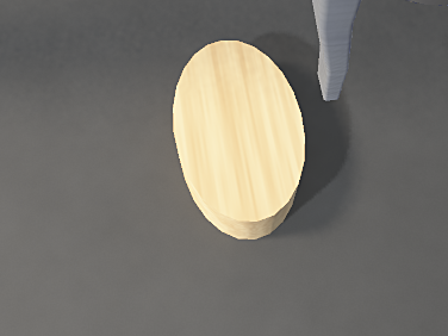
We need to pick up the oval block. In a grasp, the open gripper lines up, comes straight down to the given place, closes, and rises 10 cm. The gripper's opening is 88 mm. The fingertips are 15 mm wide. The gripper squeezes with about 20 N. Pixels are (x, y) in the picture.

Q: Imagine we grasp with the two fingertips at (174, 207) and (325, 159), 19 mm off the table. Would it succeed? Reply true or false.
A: true
